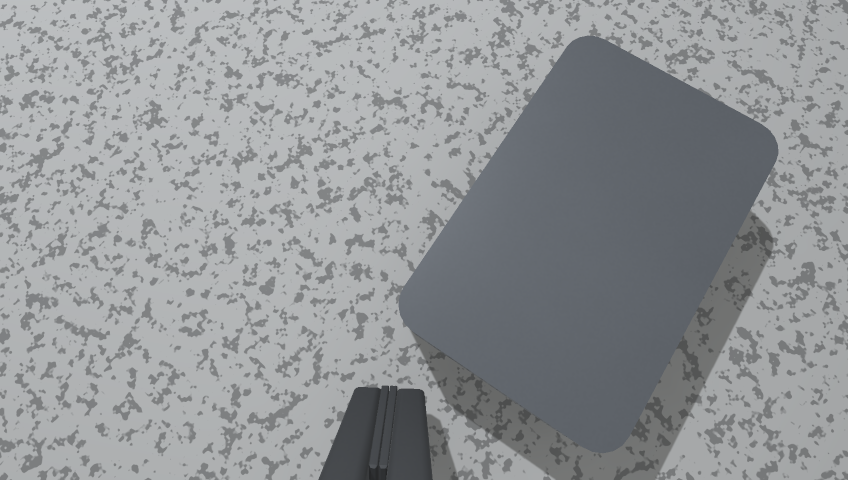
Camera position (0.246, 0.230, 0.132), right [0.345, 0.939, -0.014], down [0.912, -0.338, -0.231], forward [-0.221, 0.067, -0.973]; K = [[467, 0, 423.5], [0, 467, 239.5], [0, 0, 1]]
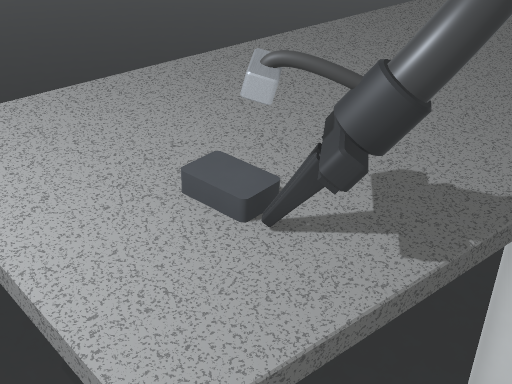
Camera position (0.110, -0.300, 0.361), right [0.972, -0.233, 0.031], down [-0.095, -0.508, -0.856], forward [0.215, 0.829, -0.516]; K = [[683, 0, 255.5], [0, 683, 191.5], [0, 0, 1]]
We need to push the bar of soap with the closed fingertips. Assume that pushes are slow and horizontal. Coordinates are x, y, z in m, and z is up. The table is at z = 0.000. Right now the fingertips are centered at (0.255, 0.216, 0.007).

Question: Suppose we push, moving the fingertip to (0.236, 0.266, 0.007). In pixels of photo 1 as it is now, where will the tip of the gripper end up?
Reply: (541, 266)

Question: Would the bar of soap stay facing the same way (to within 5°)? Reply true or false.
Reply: true
